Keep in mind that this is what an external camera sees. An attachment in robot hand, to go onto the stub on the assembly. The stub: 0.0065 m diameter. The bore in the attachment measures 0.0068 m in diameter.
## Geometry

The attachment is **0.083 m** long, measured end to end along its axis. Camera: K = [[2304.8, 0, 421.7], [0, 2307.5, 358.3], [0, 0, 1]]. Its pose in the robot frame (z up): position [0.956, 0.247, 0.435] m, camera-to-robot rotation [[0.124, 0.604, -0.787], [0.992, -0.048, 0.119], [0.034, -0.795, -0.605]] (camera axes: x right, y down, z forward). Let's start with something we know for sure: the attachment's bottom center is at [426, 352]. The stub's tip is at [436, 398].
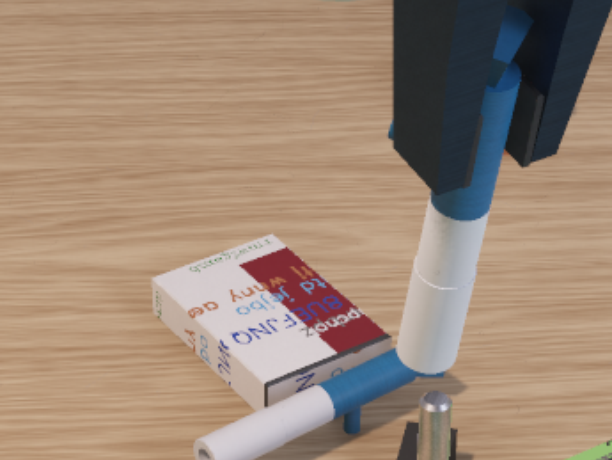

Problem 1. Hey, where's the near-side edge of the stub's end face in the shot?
[435, 405]
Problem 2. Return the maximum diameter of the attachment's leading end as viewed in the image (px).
60 px
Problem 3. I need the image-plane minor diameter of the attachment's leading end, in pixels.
43 px
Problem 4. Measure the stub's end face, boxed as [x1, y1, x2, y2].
[424, 390, 447, 405]
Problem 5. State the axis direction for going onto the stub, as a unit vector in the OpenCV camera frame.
[-0.03, 0.80, 0.61]
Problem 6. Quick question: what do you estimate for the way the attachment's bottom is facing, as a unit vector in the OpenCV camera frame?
[-0.15, 0.68, 0.72]
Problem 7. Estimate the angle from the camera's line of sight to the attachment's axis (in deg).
44°
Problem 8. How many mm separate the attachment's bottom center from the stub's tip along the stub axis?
4.7 mm
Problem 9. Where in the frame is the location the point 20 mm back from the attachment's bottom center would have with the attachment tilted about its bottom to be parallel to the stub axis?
[429, 271]
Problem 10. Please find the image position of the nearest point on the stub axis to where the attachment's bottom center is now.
[436, 379]
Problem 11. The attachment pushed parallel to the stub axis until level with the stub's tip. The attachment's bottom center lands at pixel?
[425, 370]
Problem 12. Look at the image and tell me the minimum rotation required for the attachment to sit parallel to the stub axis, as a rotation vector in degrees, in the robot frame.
[6, -10, 0]
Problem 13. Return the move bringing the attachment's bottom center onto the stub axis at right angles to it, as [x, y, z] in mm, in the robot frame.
[9.1, 1.0, 0.0]
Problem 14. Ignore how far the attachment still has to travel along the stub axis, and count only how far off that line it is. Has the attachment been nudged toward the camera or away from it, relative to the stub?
Away from it
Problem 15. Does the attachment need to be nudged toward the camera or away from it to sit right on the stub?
Toward it
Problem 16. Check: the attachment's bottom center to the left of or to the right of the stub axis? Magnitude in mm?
Left, 2.4 mm
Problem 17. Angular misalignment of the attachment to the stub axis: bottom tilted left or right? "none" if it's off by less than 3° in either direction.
Left
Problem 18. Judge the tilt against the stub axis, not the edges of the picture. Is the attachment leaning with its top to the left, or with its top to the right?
Top to the right
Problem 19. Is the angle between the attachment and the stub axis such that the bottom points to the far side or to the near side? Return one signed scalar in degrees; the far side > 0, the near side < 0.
9
